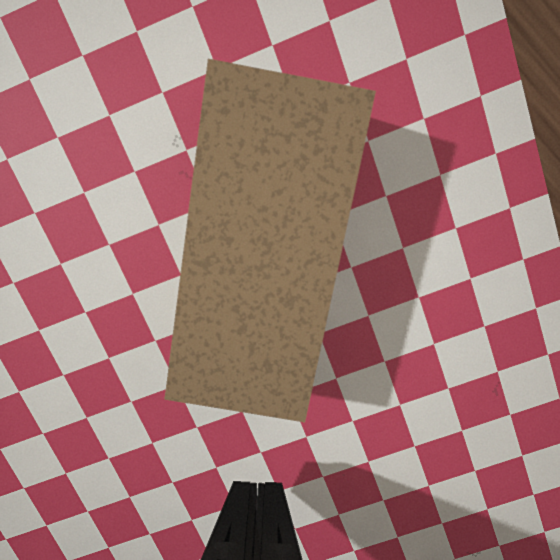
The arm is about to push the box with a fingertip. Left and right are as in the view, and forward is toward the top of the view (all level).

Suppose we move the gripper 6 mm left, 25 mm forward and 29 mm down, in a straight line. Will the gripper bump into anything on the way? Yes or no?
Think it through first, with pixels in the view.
Path of the gripper's tip: [257, 496] to [244, 359]
Height above the table: 15 mm to -14 mm
After 18 mm, a finger hits the table at [268, 441].
Answer: Yes

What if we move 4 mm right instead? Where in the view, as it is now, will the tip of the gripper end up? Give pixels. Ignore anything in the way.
[271, 496]
